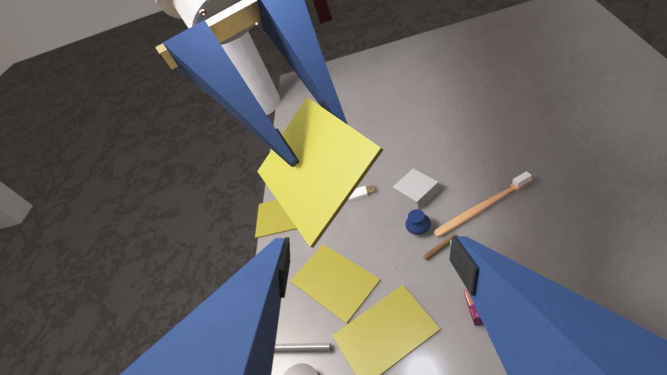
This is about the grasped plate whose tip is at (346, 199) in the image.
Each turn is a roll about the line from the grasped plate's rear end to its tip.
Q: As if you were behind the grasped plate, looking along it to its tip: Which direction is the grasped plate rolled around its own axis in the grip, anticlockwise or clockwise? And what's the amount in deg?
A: 27 deg clockwise
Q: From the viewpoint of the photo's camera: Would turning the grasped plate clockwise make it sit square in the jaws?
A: yes
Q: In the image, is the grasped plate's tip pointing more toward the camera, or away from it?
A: toward
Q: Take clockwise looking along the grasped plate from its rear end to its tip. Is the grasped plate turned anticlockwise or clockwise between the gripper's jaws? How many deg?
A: 27 deg clockwise
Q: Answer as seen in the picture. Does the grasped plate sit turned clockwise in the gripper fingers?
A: no
